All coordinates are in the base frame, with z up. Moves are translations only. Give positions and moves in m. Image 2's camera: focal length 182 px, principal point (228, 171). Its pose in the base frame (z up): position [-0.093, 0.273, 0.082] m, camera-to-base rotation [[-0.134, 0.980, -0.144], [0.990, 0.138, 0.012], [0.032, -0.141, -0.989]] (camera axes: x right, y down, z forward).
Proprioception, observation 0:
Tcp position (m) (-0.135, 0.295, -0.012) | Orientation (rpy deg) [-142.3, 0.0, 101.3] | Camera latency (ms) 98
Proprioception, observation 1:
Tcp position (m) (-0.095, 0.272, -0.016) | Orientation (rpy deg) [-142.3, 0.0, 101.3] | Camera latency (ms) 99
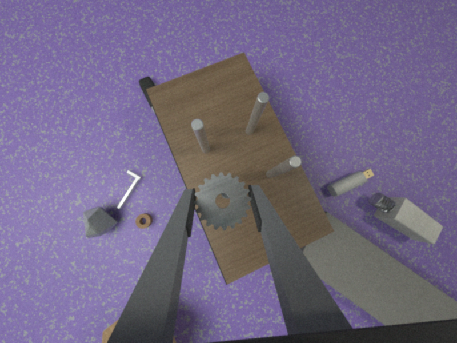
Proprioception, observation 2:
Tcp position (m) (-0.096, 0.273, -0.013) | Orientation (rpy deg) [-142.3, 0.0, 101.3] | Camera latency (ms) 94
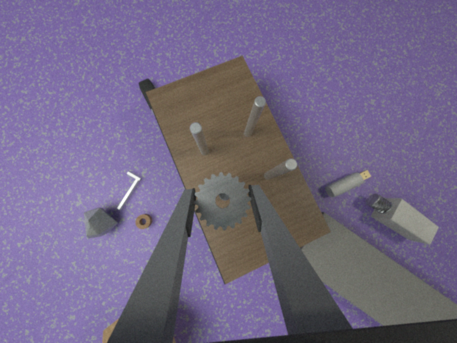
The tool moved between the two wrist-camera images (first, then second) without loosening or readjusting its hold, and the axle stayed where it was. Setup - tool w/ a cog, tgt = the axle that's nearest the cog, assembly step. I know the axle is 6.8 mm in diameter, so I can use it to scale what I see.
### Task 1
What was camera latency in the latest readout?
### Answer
94 ms
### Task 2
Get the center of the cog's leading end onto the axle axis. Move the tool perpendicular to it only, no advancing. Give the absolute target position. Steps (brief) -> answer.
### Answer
Now at (-0.096, 0.273, -0.013)
Move by (-0.003, 0.001, 0.000)
x: -0.096 - 0.003 = -0.099
y: 0.273 + 0.001 = 0.274
z: -0.013 + 0.000 = -0.013
Final answer: (-0.099, 0.274, -0.013)
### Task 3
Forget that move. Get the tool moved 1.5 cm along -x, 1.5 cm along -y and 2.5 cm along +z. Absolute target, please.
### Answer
(-0.111, 0.258, 0.012)
